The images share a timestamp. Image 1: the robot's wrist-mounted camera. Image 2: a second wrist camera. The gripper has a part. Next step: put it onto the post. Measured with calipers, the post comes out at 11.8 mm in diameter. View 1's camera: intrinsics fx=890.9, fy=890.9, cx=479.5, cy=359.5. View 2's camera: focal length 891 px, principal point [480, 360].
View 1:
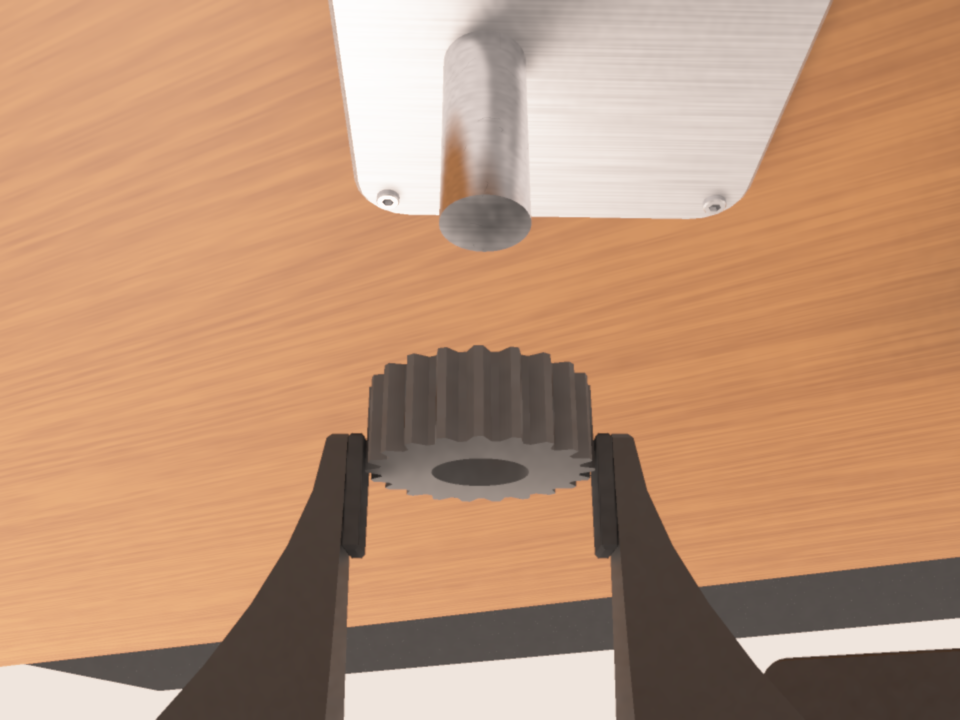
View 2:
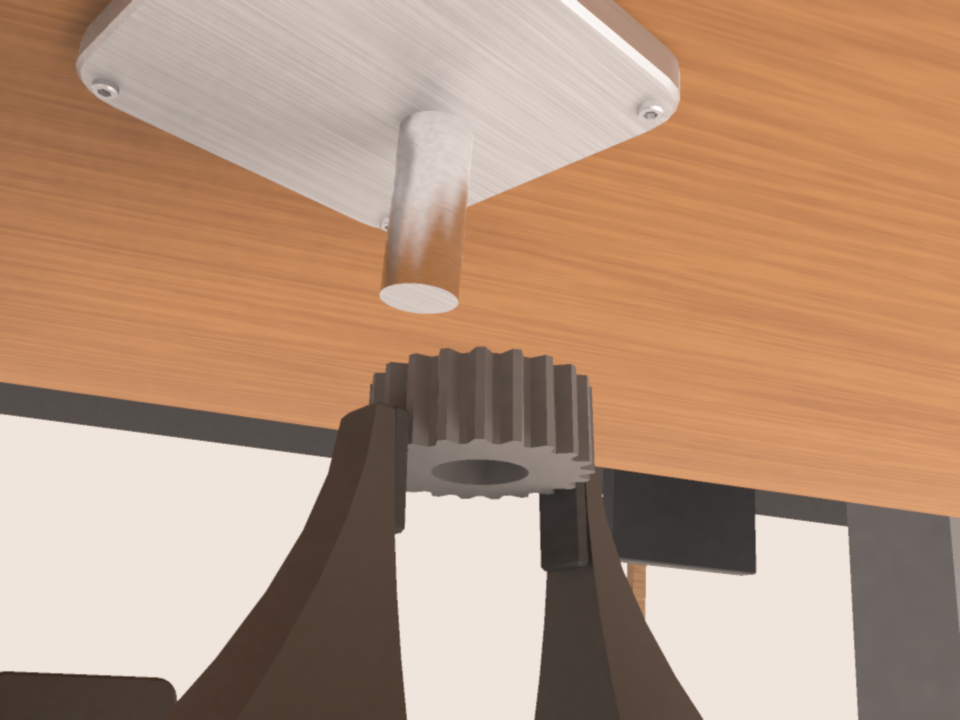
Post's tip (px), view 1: [485, 224]
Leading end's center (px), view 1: [479, 390]
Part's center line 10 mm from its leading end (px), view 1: [480, 462]
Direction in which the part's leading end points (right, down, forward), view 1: [0.00, -0.92, 0.40]
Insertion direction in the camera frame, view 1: [0.00, -0.87, 0.48]
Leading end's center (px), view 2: [480, 389]
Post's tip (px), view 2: [418, 299]
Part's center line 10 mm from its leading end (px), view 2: [479, 462]
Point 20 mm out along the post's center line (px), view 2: [405, 429]
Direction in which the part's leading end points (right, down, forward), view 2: [0.01, -0.93, 0.38]
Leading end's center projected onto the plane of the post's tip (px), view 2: [489, 276]
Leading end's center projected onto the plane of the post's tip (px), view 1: [479, 288]
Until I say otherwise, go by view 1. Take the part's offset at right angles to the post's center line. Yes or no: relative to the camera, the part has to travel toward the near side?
Yes
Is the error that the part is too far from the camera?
Yes
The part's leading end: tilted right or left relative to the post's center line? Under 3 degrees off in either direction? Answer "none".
none
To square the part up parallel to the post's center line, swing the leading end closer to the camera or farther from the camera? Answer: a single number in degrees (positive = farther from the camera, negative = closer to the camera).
+5
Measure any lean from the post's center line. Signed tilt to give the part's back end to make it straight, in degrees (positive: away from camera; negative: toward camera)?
-5°
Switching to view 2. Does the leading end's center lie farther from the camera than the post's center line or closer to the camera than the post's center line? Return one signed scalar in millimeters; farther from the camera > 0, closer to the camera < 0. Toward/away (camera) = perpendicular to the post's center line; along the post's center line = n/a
-10.8
